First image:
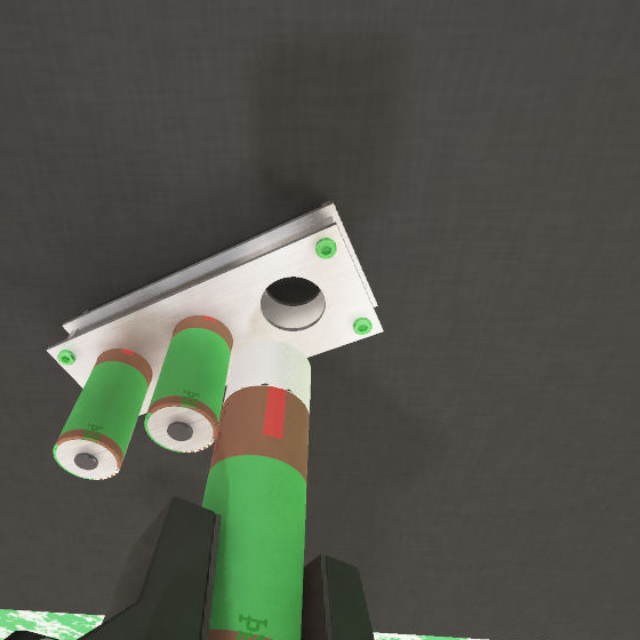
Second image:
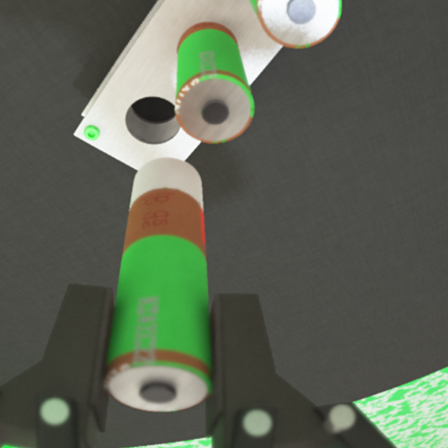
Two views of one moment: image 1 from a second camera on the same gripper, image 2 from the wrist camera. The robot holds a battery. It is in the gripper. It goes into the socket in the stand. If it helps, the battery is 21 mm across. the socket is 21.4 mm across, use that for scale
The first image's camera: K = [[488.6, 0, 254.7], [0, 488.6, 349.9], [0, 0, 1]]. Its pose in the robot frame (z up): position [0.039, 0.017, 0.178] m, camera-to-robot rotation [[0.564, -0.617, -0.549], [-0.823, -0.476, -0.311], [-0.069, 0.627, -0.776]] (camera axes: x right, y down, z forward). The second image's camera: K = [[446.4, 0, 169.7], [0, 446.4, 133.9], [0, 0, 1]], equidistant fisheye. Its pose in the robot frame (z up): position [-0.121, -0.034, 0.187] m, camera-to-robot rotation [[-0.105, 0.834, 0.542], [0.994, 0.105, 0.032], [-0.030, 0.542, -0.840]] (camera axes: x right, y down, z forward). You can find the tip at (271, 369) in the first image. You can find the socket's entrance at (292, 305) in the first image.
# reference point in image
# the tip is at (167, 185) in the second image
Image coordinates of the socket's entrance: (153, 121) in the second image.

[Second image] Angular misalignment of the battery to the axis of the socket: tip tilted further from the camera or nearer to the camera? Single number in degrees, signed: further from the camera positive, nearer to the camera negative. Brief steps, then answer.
Tip at (167, 185)
50 mm back along its center line: (161, 313)
If it were straight, that would be at (160, 322)
The difference has a component of 8.9 px nearer to the camera
At about 2.39 px/mm, that's 8.9 / 2.39 = 3.7 mm
Its rear end leans asin(3.7 / 50) = 4° that way, so its tip points further from the camera
Answer: 4
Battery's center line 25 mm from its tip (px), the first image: (261, 445)
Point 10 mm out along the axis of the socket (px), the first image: (292, 323)
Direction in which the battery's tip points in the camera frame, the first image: [0.11, -0.67, 0.73]
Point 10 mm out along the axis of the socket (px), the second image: (151, 135)
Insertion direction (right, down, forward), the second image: [0.03, -0.54, 0.84]
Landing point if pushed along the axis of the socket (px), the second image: (171, 123)
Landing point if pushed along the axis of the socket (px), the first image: (276, 294)
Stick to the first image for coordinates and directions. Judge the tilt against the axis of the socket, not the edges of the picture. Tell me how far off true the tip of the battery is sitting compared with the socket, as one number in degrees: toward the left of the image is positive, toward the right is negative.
-2°
